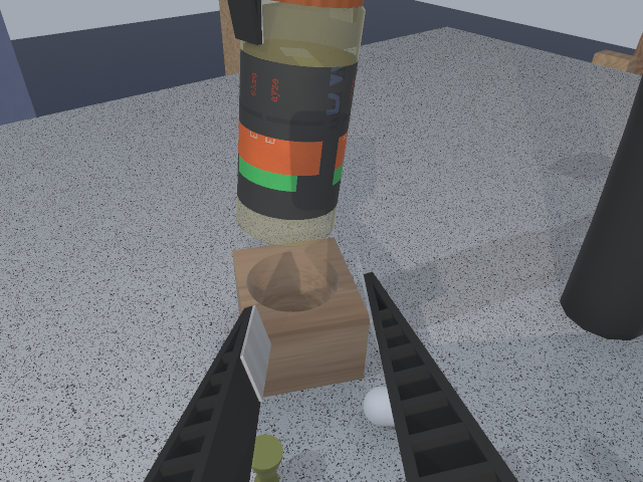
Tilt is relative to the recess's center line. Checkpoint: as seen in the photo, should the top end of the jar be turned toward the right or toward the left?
left
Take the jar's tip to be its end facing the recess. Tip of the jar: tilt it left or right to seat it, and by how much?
Right by 5°
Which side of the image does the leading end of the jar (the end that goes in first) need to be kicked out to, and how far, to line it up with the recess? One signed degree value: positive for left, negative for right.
-5°
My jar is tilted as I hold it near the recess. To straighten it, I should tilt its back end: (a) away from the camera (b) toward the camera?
b
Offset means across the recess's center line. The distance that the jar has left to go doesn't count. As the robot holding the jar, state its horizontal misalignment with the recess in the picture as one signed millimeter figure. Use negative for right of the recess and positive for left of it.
+4.1 mm
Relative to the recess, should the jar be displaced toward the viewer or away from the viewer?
Toward the viewer
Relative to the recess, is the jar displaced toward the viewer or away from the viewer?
Away from the viewer
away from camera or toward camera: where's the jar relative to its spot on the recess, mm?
away from camera, 4.6 mm
